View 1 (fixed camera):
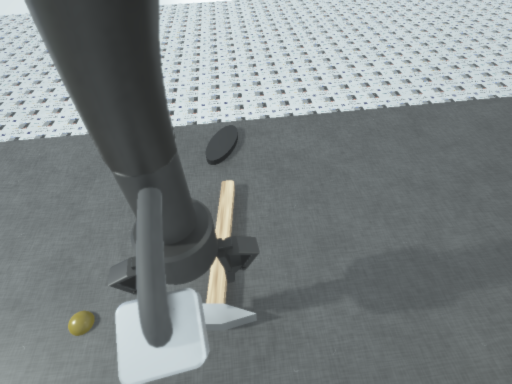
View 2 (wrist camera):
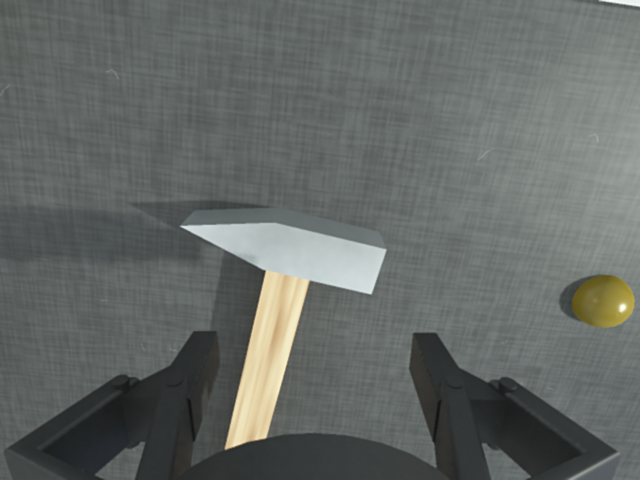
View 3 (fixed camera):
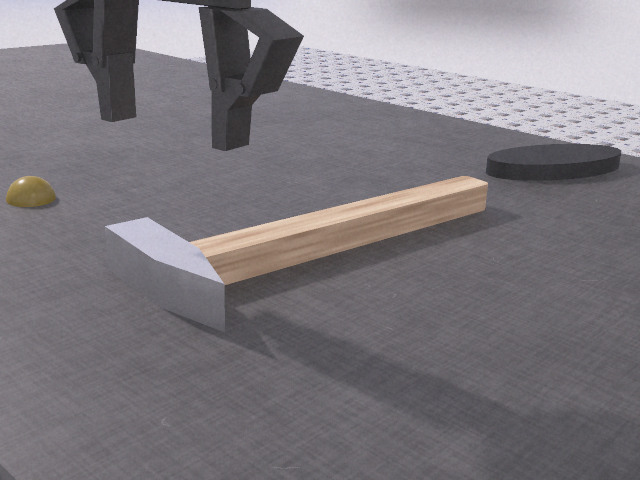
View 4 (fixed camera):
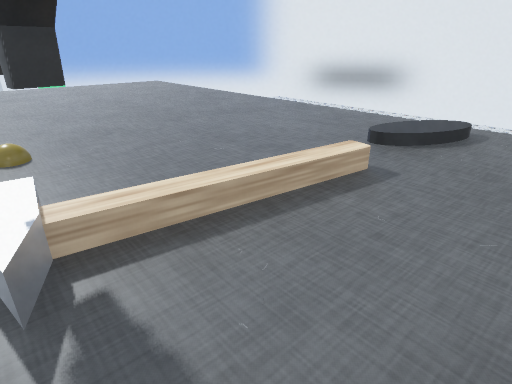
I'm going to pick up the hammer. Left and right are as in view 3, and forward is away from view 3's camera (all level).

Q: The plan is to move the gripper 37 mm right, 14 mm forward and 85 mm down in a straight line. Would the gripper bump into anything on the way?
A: Yes.
